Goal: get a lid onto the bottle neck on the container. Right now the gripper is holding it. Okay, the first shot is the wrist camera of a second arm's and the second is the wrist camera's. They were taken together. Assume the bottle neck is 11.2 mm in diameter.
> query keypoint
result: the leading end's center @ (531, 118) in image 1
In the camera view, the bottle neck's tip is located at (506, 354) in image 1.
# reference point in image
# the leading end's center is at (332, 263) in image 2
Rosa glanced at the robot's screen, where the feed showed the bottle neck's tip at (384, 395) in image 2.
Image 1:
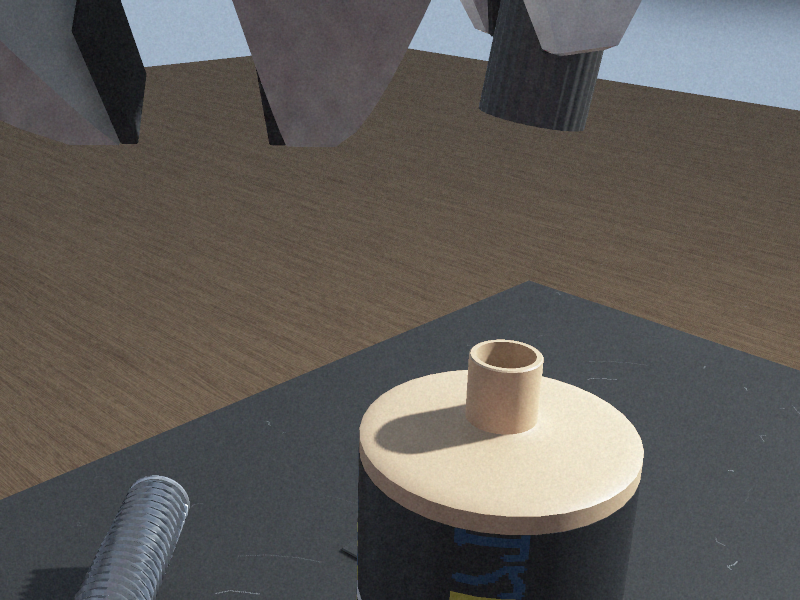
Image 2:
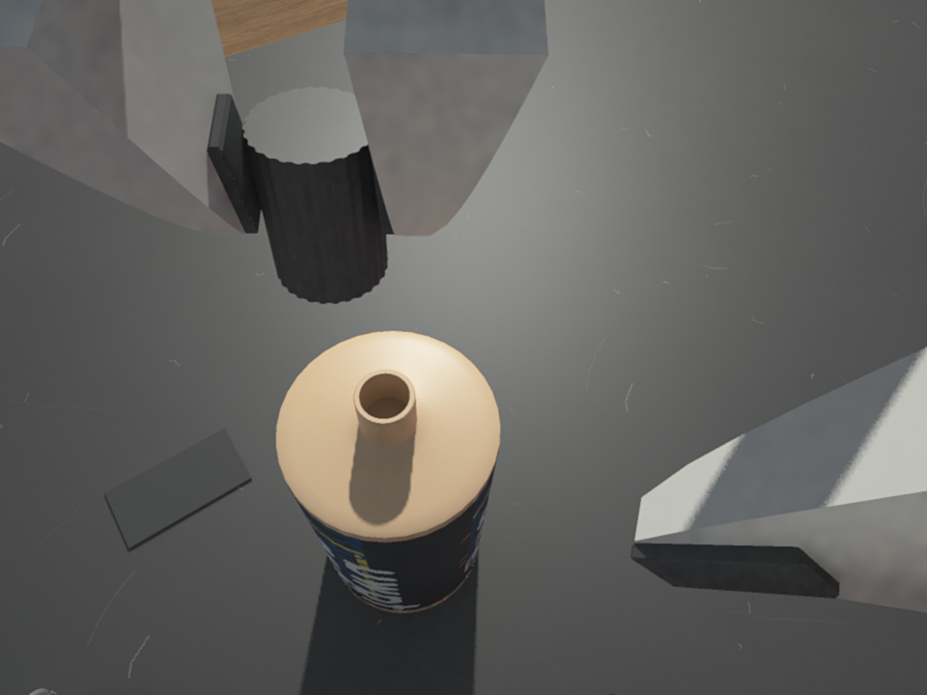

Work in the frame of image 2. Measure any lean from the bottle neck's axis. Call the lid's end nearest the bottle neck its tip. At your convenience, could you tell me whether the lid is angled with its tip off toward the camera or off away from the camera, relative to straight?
Toward
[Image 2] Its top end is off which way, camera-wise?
Away from the camera.
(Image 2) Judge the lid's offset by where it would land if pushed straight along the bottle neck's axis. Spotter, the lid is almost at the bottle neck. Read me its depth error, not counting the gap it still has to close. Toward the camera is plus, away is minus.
-4 mm
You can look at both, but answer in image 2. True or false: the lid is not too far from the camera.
False
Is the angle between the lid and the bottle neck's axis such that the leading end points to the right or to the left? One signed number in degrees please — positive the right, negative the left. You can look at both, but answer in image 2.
-2
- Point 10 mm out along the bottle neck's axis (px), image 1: (511, 293)
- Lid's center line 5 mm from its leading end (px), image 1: (539, 83)
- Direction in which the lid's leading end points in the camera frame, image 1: [-0.18, 0.92, 0.34]
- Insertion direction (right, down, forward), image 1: [-0.03, 0.92, 0.38]
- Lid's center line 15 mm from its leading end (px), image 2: (319, 174)
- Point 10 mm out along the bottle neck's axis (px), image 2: (380, 369)
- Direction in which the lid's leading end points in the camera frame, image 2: [-0.04, 0.63, 0.78]
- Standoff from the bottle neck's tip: 35 mm
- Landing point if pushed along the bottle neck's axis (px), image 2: (357, 378)
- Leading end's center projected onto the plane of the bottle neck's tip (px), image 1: (513, 338)
